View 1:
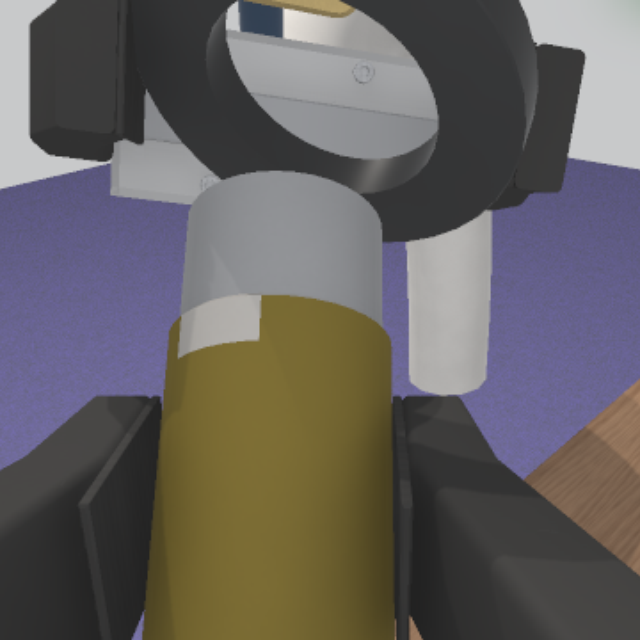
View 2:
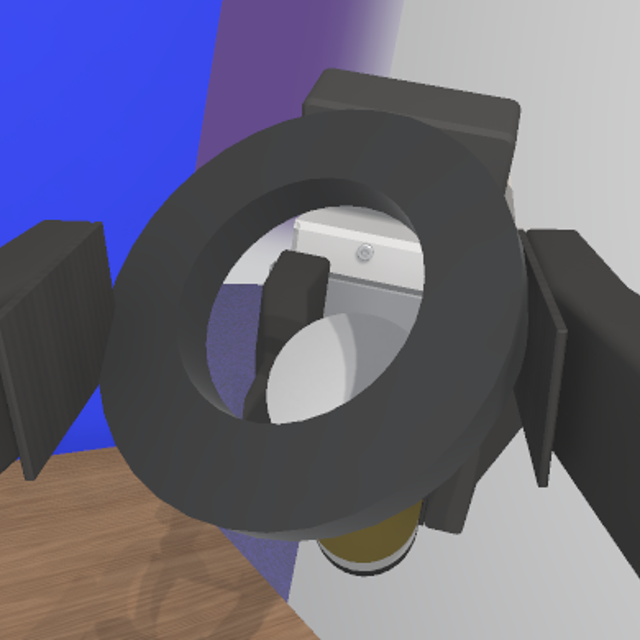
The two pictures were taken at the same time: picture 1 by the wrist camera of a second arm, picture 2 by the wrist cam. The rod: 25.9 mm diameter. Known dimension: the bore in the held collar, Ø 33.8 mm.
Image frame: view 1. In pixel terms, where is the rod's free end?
[286, 231]
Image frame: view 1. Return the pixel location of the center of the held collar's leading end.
[320, 104]
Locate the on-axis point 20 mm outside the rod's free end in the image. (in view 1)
[290, 109]
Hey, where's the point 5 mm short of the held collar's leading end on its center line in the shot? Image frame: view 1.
[332, 80]
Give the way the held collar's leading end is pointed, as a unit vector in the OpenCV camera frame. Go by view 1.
[-0.31, 0.87, -0.39]
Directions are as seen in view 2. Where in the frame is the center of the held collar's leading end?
[318, 313]
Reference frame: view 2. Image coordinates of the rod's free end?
[351, 388]
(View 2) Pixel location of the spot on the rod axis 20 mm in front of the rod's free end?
[345, 333]
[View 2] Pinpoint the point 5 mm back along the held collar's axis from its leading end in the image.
[303, 298]
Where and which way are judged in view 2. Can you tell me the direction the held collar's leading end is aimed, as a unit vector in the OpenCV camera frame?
[0.30, 0.47, 0.83]
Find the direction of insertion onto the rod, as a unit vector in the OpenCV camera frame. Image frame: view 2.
[-0.02, 0.52, 0.85]
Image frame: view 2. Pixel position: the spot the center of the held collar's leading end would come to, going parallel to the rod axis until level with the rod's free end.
[327, 365]
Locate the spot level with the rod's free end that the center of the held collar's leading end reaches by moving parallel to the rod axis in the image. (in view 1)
[318, 219]
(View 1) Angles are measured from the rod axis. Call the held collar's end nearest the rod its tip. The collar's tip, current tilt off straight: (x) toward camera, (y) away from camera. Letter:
x
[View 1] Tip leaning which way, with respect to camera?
Toward the camera.
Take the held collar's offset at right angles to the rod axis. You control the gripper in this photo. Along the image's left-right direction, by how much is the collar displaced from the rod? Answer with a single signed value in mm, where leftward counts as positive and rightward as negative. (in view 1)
-4.2 mm
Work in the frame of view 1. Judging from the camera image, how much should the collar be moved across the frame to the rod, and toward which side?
4.2 mm toward the left
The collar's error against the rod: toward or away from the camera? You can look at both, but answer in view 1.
Toward
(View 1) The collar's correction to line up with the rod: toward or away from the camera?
Away
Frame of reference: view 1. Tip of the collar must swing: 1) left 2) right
2
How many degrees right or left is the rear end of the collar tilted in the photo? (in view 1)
18° right.
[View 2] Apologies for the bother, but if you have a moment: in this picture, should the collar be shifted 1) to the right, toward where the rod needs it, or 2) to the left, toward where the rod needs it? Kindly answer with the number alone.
1
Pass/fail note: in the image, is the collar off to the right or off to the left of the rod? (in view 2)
Off to the left
